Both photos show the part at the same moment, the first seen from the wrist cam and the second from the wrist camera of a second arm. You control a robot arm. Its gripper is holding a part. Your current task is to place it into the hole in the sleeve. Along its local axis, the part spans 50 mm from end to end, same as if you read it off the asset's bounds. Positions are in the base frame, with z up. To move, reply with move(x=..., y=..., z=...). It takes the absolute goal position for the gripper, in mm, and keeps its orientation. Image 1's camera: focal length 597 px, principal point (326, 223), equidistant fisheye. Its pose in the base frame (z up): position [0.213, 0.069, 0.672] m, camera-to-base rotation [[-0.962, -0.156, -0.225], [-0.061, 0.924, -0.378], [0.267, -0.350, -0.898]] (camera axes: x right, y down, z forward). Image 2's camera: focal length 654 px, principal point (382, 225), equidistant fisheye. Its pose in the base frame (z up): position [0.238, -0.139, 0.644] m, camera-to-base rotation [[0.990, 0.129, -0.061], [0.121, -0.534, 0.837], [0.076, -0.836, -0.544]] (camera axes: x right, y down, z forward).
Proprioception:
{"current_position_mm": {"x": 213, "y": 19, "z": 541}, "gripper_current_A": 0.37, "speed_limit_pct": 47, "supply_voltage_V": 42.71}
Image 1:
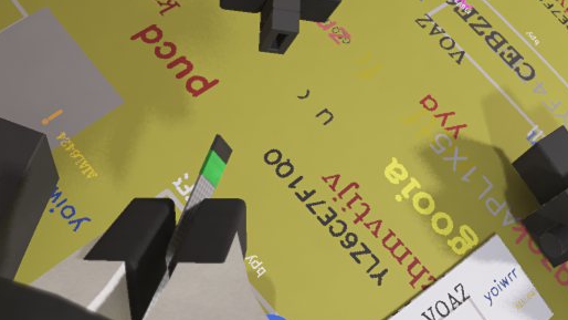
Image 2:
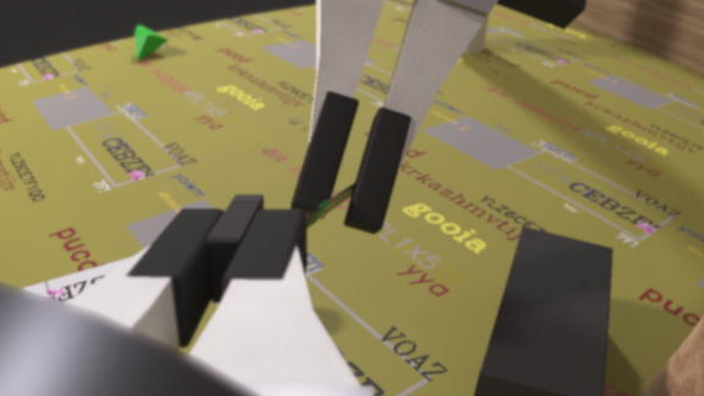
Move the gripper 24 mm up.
move(x=213, y=19, z=565)
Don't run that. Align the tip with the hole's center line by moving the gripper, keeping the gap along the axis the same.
move(x=203, y=19, z=548)
